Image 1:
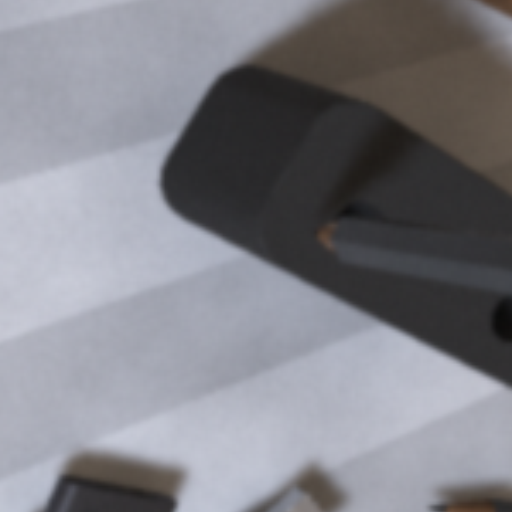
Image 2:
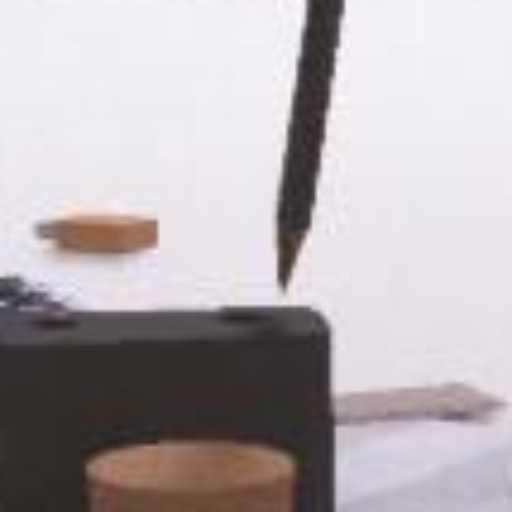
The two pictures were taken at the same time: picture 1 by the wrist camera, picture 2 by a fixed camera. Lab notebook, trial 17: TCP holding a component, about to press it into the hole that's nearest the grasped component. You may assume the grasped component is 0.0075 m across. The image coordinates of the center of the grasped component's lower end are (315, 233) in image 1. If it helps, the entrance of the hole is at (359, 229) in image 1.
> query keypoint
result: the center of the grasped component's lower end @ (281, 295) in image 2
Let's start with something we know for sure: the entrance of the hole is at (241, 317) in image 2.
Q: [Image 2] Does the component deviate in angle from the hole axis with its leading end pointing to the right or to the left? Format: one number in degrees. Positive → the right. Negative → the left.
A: -9
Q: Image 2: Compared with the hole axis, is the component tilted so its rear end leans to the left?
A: no
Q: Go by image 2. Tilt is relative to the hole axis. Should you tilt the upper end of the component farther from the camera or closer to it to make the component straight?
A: farther
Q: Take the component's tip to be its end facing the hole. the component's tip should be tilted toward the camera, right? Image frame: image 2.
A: yes
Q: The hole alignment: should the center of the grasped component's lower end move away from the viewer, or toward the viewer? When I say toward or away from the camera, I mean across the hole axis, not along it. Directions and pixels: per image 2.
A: toward
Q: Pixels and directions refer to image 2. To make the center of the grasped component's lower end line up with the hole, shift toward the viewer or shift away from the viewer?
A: toward
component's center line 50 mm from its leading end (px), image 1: (477, 259)
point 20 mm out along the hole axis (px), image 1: (426, 260)
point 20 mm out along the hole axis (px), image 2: (240, 208)
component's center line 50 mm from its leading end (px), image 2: (321, 29)
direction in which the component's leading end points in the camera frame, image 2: [-0.15, 0.98, 0.15]
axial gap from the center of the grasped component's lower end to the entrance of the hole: 3.1 mm
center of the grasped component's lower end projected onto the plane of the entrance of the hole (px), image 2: (281, 312)
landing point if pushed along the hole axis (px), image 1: (306, 228)
